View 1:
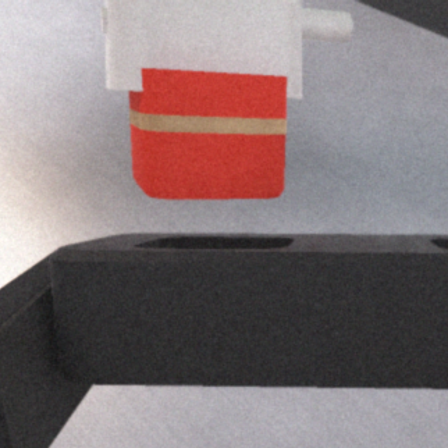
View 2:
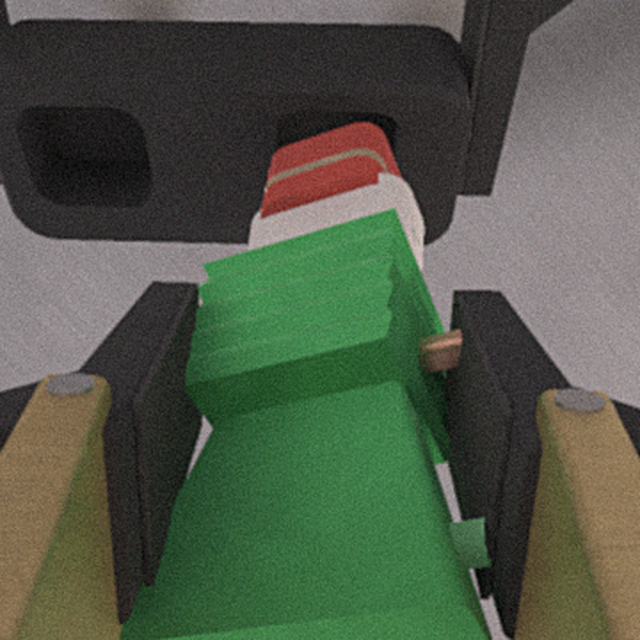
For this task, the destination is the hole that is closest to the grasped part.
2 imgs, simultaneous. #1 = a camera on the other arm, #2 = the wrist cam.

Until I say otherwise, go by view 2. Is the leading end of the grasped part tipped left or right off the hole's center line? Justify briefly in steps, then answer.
Leading end at [341, 181]
50 mm back along its center line: [321, 379]
If it were straight, that would be at [337, 409]
The difference has a component of 16.3 px left
At about 6.93 px/mm, that's 16.3 / 6.93 = 2.4 mm
Its rear end leans asin(2.4 / 50) = 3° that way, so its leading end points right
Final answer: right

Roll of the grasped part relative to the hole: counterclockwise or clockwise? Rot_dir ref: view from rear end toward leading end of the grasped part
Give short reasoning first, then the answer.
Across its leading end, its midline runs from [290, 197] to [394, 165]
Matched to the hole, that would run from [286, 178] to [397, 184]
So it's rolled about 23° counterclockwise
Final answer: counterclockwise

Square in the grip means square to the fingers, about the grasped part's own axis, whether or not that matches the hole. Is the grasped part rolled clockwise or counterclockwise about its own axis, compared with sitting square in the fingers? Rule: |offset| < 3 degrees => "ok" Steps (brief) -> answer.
Across its leading end, its midline runs from [290, 197] to [394, 165]
Square in the fingers, that would run from [286, 178] to [397, 184]
So it's rolled about 23° counterclockwise
Final answer: counterclockwise

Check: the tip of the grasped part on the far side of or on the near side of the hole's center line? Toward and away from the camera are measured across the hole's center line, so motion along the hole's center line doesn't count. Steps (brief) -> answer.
View 2: leading end at [341, 181], hole at [335, 165]
View 1: leading end at [206, 188], hole at [219, 242]
Let g be the gap along the axis, d the offset away from view 2's camera, and s the offset to the right in view 2
s ≈ 1.1 mm
In view 2 it looks 2.9 mm out along the axis: 0.64 g + 0.77 d = 2.9
In view 1 it looks 8.5 mm out along the axis: 1.0 g + 0.08 d + 0.01 s = 8.5
Solving: g = 8.8 mm, d = -3.5 mm
Final answer: near side

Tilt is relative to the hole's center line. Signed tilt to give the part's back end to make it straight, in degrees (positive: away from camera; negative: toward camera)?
+8°
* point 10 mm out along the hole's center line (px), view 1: [217, 181]
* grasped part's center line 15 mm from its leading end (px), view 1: [205, 89]
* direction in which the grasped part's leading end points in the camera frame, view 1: [-0.05, 0.94, 0.34]
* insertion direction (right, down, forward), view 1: [-0.01, 0.98, 0.21]
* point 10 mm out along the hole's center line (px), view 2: [334, 200]
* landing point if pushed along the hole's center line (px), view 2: [342, 150]
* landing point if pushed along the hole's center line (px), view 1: [208, 244]
